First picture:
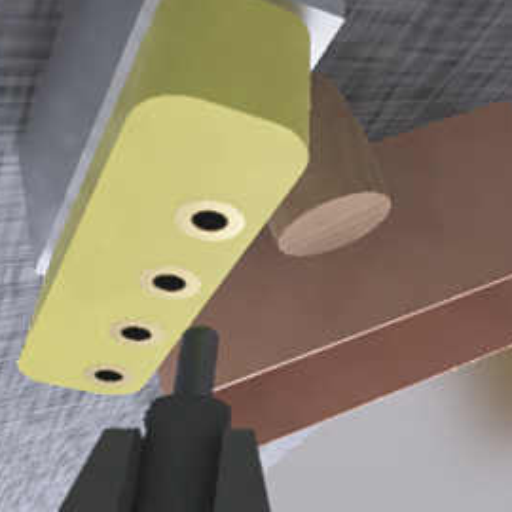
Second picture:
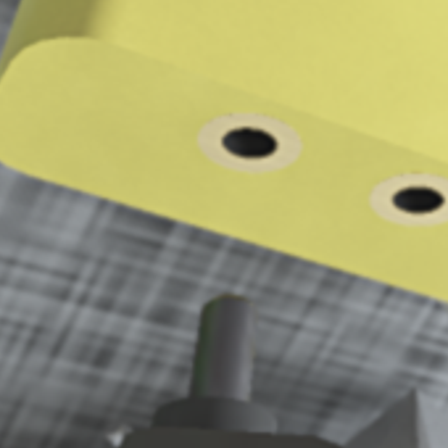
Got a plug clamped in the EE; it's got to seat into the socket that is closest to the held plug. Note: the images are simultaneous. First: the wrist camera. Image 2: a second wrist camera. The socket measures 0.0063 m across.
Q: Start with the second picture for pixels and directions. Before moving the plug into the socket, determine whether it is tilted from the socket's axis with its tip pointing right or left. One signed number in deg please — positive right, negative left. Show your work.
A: Tip at [231, 303]
10 mm back along its center line: [216, 410]
If it were straight, that would be at [215, 410]
The difference has a component of 0.8 px right
At about 11.25 px/mm, that's 0.8 / 11.25 = 0.1 mm
Its rear end leans asin(0.1 / 10) = 1° that way, so its tip points left
Answer: -1

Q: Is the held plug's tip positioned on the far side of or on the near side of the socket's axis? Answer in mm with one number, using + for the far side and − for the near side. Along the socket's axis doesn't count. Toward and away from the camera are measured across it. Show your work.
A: The second picture: tip at [231, 303], socket at [249, 143]
The first picture: tip at [201, 331], socket at [209, 220]
Let g be the gap along the axis, d the offset away from the second picture's camera, and s the offset to the right in the second picture
s ≈ 0.5 mm
In the second picture it looks 15.1 mm out along the axis: 0.84 g + 0.55 d = 15.1
In the first picture it looks 1.0 mm across the axis (right is positive): -0.99 d + 0.1 s = 1.0
Solving: g = 18.6 mm, d = -1.0 mm
Answer: -1.0

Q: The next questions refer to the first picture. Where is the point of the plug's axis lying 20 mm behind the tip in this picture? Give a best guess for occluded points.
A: [180, 484]

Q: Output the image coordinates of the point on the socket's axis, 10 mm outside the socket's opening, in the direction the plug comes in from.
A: [202, 275]

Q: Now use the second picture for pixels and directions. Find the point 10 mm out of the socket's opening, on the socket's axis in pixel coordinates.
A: [237, 226]

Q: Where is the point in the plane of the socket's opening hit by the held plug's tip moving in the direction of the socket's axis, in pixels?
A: [254, 138]

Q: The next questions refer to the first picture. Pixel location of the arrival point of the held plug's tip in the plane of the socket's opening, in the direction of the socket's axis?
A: [215, 222]

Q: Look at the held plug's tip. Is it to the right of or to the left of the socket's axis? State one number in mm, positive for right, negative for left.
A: 1.0

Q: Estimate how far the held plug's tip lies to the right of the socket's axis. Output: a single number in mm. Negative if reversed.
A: 1.0
